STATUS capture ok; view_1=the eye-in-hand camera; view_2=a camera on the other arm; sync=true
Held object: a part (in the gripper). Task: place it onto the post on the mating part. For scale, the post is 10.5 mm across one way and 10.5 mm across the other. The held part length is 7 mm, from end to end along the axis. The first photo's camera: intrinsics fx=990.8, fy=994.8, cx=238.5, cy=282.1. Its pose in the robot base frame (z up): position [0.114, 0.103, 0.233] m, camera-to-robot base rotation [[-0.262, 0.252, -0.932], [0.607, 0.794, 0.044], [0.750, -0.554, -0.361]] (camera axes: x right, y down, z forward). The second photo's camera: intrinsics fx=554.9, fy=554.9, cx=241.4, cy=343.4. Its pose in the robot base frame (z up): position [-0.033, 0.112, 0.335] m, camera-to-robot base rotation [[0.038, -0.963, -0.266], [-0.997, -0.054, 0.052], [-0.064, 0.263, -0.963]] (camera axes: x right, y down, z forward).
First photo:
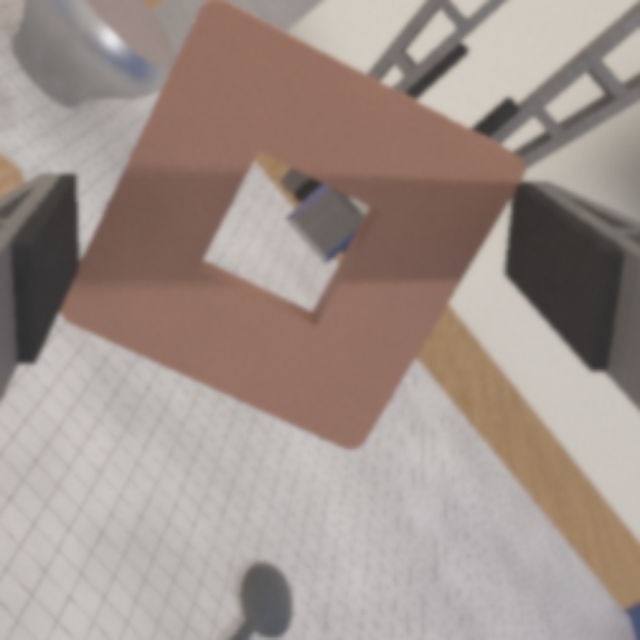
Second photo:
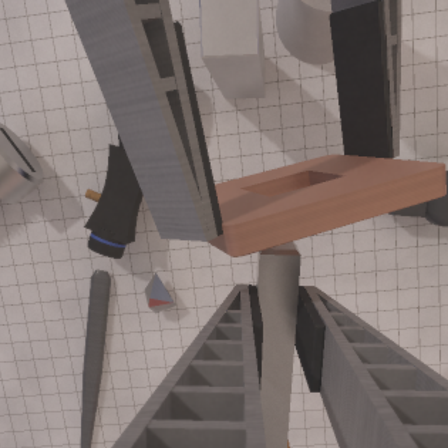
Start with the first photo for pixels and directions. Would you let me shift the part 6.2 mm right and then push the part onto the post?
No. Tilt the part's back end 9 deg left and 8 deg up in the image, pivoting on its leading end. Roll it 20 deg clockwise, as seen from its back end. Then make that move, and guide it straight on.
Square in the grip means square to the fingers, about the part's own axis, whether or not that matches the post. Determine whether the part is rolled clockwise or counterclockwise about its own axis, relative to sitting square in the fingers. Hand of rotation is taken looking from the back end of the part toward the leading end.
Clockwise
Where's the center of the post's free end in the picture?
(328, 222)
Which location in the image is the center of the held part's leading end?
(285, 229)
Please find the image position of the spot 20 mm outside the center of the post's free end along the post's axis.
(319, 237)
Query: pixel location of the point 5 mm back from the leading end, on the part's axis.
(287, 238)
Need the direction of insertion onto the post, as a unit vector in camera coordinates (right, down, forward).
[0.15, -0.17, 0.97]
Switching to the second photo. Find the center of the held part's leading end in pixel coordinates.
(294, 209)
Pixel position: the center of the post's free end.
(279, 245)
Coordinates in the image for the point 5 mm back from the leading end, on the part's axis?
(291, 189)
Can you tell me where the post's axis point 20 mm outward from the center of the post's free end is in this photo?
(283, 164)
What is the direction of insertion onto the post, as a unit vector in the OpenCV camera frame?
[-0.03, 0.91, 0.40]
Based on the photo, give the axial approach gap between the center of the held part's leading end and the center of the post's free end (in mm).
8.4
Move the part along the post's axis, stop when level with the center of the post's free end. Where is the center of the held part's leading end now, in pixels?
(292, 241)
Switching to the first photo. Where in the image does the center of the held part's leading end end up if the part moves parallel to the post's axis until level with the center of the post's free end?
(290, 223)
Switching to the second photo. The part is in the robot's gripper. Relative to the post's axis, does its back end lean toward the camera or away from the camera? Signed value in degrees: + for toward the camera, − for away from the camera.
3
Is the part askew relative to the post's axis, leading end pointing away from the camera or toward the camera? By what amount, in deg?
3 deg away
